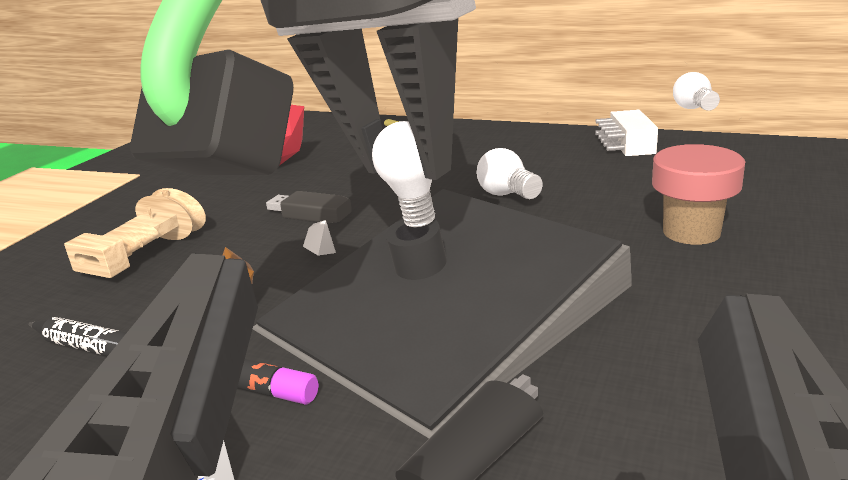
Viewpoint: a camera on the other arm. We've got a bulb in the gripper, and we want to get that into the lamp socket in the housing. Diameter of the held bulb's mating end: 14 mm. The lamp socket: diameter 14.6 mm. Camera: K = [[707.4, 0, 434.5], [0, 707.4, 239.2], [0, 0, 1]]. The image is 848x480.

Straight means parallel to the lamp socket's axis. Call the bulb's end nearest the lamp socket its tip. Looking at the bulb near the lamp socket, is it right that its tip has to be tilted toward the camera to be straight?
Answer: No

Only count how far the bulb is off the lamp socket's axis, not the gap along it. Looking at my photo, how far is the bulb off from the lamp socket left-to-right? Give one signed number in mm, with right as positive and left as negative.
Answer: +4.1 mm

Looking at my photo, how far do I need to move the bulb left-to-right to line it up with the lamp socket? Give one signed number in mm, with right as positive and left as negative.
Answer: -4.1 mm

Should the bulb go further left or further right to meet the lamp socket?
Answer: left

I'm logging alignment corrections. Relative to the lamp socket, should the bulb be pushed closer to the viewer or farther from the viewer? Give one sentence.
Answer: It should be pushed closer to the viewer.

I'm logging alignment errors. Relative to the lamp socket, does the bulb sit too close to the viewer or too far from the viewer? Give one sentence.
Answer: It sits too far from the viewer.

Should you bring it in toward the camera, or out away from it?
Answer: In toward the camera
